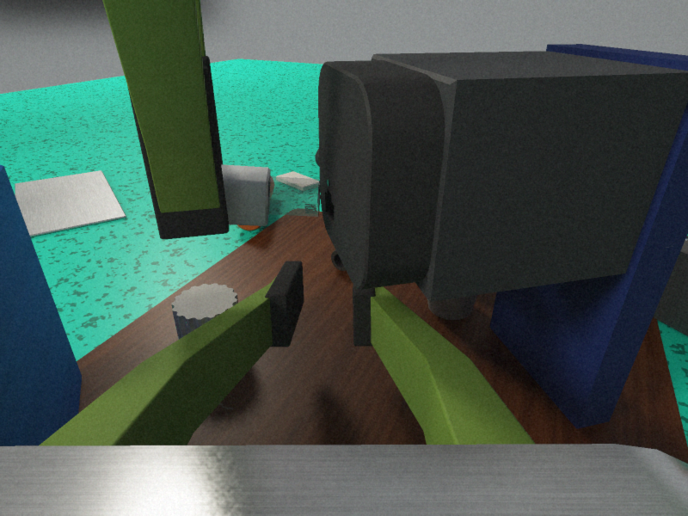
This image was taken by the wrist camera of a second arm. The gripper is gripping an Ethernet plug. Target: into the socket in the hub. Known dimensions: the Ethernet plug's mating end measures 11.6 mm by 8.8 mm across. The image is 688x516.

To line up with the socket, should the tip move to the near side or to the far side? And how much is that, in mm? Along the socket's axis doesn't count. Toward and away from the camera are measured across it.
1.4 mm to the far side

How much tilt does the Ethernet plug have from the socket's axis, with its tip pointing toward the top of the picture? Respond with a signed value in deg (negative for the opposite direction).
-8

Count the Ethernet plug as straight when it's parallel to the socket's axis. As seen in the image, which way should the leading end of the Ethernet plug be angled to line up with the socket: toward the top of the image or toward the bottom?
top

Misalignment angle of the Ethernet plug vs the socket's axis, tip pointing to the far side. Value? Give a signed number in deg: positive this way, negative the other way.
-6

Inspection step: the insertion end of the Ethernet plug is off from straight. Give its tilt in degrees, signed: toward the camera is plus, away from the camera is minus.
6°
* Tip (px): [318, 199]
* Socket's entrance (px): [329, 209]
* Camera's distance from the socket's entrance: 14.2 cm
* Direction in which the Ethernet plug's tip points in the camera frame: [0.99, 0.04, 0.13]
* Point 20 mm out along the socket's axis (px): [264, 215]
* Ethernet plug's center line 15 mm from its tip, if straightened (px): [269, 203]
